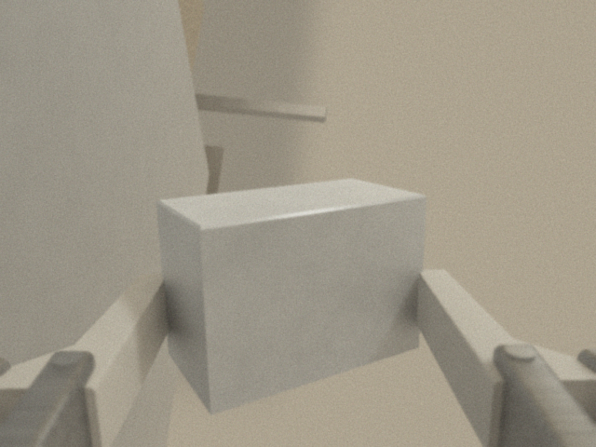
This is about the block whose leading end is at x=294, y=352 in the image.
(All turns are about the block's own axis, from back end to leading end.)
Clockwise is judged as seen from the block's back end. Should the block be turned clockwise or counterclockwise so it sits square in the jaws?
Clockwise

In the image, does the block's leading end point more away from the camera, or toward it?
Away
